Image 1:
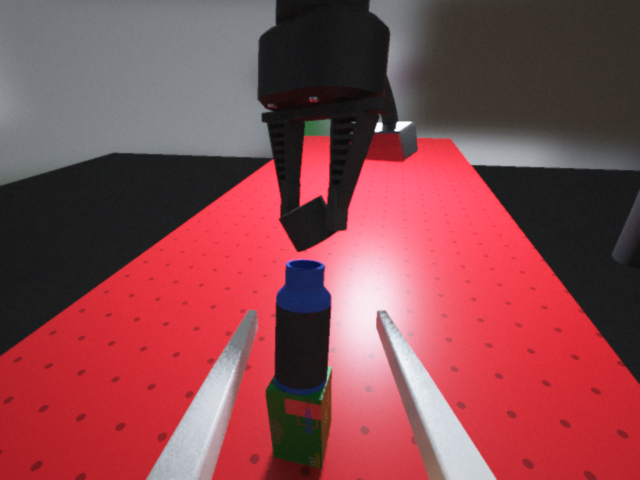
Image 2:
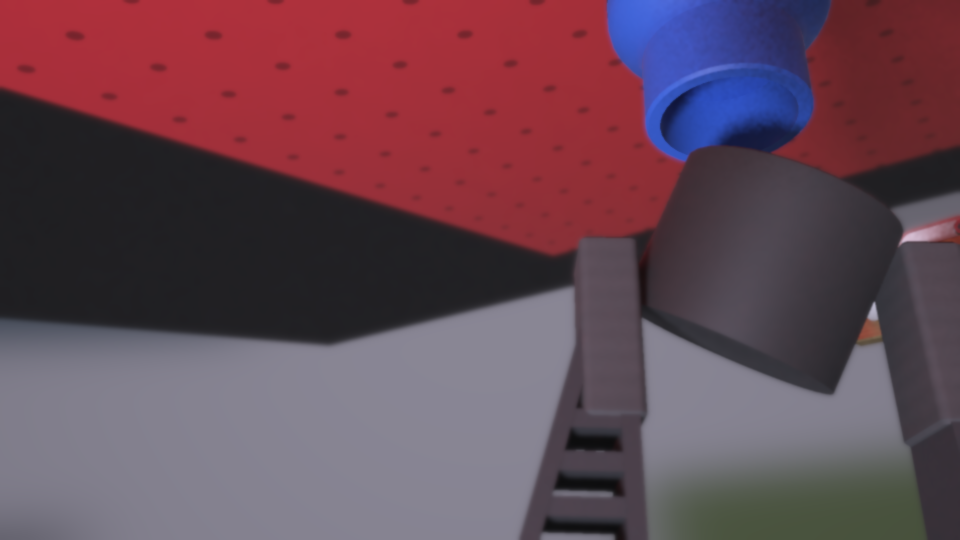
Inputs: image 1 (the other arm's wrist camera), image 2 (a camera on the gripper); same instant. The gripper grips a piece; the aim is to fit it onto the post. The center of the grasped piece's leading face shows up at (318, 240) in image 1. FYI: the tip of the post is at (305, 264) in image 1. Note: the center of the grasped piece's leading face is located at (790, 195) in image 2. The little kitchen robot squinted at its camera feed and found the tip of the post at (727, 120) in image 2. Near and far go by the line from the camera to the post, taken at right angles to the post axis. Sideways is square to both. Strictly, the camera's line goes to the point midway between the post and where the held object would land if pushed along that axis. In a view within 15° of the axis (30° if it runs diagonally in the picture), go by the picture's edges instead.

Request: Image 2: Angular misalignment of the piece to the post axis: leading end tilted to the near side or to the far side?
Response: near side

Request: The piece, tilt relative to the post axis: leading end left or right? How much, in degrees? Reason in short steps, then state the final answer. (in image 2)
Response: Leading end at (790, 195)
20 mm back along its center line: (732, 326)
If it were straight, that would be at (810, 328)
The difference has a component of 77.6 px left
At about 8.01 px/mm, that's 77.6 / 8.01 = 9.7 mm
Its back end leans asin(9.7 / 20) = 29° that way, so its leading end points right
Answer: right, 29°

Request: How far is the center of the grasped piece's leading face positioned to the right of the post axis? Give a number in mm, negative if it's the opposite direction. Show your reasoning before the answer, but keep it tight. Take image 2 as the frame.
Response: Leading end at (790, 195), post at (727, 120)
Gap along the axis ≈ 16.0 mm
Pushed straight on, it lands at (777, 103)
Its miss has a component of 51.1 px right
Scale that way ≈ 7.08 px/mm
Offset = 51.1 / 7.08 = 7.2 mm
Answer: 7.2

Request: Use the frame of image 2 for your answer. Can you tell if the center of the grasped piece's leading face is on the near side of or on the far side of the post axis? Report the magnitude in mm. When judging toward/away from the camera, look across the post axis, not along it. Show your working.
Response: Image 2: leading end at (790, 195), post at (727, 120)
Image 1: leading end at (318, 240), post at (305, 264)
Let g be the gap along the axis, d the offset away from image 2's camera, and s the offset to the right in image 2
s ≈ 7.2 mm
In image 2 it looks 11.4 mm out along the axis: 0.8 g + 0.6 d - 0.02 s = 11.4
In image 1 it looks 15.0 mm out along the axis: 0.96 g - 0.24 d - 0.13 s = 15.0
Solving: g = 16.1 mm, d = -2.2 mm
Answer: near side, 2.2 mm
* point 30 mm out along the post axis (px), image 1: (307, 216)
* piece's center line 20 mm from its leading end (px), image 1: (302, 211)
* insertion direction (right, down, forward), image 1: [-0.04, 0.98, 0.21]
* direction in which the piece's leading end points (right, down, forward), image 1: [0.49, 0.86, 0.14]
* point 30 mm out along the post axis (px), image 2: (747, 299)
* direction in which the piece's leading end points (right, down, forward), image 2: [0.42, -0.90, 0.06]
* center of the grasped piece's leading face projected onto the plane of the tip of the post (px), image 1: (317, 265)

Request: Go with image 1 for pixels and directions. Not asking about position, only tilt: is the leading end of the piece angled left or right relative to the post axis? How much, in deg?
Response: right, 32°
